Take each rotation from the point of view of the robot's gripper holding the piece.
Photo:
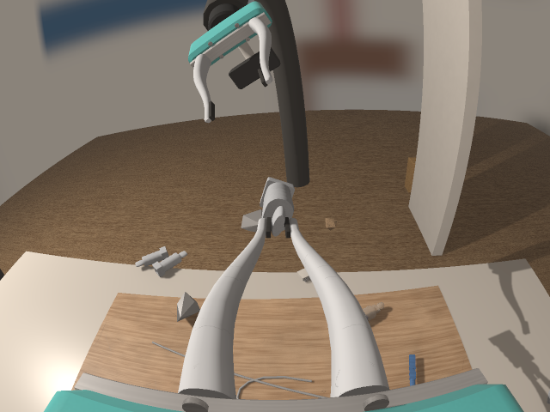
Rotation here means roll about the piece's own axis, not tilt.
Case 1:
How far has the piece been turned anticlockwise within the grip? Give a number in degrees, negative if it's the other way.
-18
